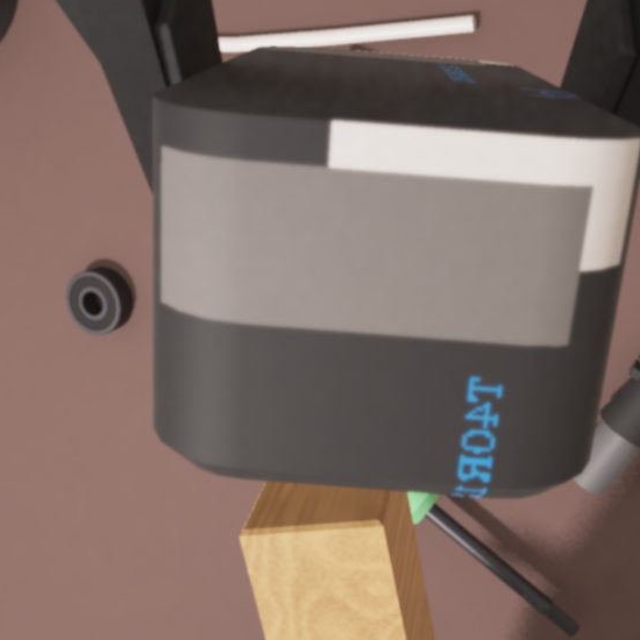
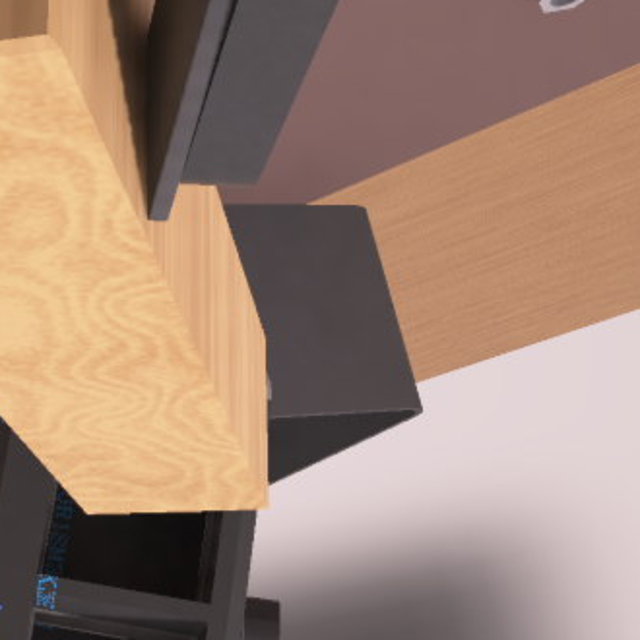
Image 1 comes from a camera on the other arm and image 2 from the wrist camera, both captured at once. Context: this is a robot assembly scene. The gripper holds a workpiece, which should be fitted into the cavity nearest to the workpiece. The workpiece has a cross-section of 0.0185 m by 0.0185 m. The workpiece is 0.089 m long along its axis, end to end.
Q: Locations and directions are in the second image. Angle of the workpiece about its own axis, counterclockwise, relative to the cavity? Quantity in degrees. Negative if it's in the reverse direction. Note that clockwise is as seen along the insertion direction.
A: +8
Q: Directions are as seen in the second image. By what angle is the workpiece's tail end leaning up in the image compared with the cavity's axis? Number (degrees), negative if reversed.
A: +2
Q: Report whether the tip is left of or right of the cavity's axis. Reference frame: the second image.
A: Right
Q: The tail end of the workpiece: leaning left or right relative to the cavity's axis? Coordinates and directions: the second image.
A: Left
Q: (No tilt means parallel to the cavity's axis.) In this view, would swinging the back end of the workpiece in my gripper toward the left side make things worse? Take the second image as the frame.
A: Yes
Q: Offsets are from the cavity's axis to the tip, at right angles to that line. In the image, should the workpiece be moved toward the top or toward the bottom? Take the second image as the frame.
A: Bottom
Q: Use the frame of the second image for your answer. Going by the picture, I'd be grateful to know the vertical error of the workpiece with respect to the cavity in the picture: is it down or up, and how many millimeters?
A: Up, 1.5 mm
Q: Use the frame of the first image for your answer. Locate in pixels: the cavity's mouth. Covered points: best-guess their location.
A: [355, 289]
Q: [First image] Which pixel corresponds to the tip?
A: [323, 488]
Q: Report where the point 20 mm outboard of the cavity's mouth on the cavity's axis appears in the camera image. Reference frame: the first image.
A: [343, 437]
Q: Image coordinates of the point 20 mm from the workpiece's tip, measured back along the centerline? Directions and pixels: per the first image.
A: [350, 612]
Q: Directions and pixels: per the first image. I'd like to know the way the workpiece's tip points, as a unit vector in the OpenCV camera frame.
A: [-0.18, -0.93, -0.31]
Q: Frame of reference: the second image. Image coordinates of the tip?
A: [177, 427]
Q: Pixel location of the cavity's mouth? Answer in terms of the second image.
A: [135, 505]
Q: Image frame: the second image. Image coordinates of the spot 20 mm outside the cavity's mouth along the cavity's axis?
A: [147, 463]
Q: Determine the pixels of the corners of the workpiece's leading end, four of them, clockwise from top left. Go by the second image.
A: [97, 354], [260, 344], [263, 505], [94, 509]
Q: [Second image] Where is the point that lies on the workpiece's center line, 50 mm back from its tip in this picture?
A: [64, 225]
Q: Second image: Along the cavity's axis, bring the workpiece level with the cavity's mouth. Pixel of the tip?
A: [156, 492]
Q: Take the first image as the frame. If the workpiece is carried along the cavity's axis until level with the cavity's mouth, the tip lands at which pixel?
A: [337, 283]
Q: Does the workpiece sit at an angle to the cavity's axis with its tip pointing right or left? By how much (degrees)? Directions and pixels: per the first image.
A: Left, 15 degrees
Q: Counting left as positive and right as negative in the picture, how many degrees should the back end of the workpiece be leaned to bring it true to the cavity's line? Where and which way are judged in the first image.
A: 15°
